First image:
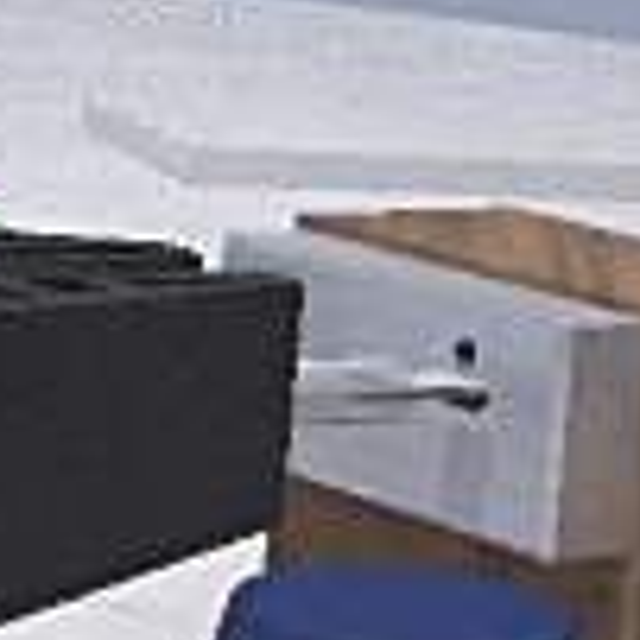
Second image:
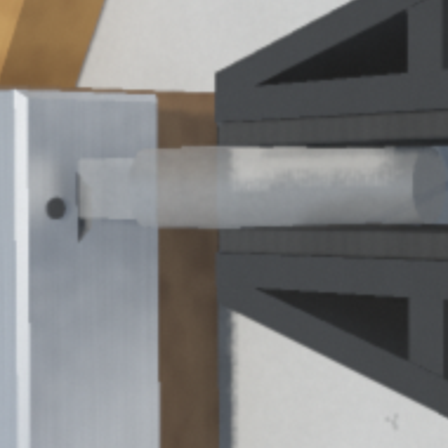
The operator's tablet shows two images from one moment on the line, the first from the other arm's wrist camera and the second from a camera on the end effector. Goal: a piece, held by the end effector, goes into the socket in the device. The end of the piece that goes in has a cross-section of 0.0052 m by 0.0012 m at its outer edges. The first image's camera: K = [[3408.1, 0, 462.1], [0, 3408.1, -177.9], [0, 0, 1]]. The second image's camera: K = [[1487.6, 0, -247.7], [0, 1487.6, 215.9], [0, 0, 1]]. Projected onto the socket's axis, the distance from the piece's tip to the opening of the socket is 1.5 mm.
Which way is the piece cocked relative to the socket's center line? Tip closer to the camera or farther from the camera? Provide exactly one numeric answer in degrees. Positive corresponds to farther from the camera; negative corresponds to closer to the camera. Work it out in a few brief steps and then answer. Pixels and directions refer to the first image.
Tip at [465, 385]
10 mm back along its center line: [365, 390]
If it were straight, that would be at [365, 393]
The difference has a component of 0.4 px closer to the camera
At about 8.81 px/mm, that's 0.4 / 8.81 = 0.0 mm
Its rear end leans asin(0.0 / 10) = 0° that way
Answer: 0
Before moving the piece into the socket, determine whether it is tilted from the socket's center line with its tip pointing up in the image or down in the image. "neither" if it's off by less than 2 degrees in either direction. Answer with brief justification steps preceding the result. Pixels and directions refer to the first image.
Tip at [465, 385]
10 mm back along its center line: [365, 390]
If it were straight, that would be at [365, 393]
The difference has a component of 3.1 px up in the image
At about 13.72 px/mm, that's 3.1 / 13.72 = 0.2 mm
Its rear end leans asin(0.2 / 10) = 1° that way, so its tip points down in the image
Answer: neither
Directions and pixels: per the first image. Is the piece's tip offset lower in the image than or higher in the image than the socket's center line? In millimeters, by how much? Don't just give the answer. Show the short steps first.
Tip at [465, 385], socket at [462, 399]
Gap along the axis ≈ 1.5 mm
Pushed straight in, it lands at [479, 384]
Its miss has a component of 13.7 px up in the image
Scale that way ≈ 13.28 px/mm
Offset = 13.7 / 13.28 = 1.0 mm
Answer: 1.0 mm higher
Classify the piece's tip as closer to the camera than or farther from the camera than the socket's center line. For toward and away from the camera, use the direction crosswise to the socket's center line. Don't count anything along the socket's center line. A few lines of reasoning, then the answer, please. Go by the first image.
The first image: tip at [465, 385], socket at [462, 399]
The second image: tip at [83, 188], socket at [84, 207]
Let g be the gap along the axis, d the offset away from the first image's camera, and s the offset downward in the first image
s ≈ -1.0 mm
In the first image it looks -0.3 mm out along the axis: 0.74 g + 0.67 d = -0.3
In the second image it looks -1.7 mm across the axis (down is positive): 0.96 d - 0.27 s = -1.7
Solving: g = 1.5 mm, d = -2.1 mm
Answer: Closer
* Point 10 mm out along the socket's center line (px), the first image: [363, 407]
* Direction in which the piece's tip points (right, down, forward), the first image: [0.74, 0.08, 0.67]
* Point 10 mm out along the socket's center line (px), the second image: [168, 208]
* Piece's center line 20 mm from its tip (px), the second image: [264, 187]
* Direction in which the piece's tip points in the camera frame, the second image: [-0.51, -0.01, 0.86]
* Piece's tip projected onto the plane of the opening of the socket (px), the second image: [71, 188]
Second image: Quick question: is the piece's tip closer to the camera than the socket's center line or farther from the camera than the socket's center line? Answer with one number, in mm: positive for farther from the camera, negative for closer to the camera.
-1.5
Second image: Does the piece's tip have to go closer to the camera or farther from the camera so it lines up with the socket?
Farther
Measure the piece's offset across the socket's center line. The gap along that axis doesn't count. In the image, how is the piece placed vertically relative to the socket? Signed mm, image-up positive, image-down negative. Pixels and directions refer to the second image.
+1.7 mm
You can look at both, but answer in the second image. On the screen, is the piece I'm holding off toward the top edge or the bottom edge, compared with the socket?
top
